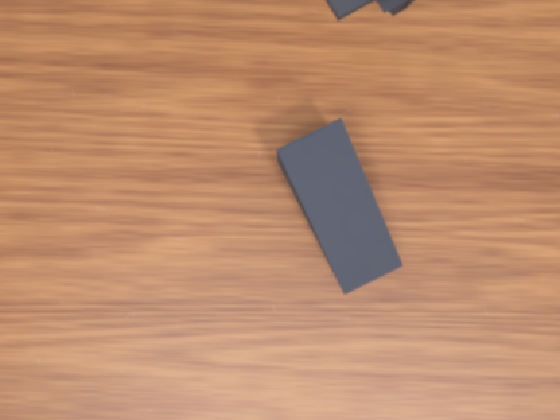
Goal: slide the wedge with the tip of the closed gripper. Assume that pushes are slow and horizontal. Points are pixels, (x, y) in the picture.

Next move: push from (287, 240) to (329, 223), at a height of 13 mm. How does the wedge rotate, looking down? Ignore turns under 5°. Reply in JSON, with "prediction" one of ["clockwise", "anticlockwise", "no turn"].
{"prediction": "anticlockwise"}
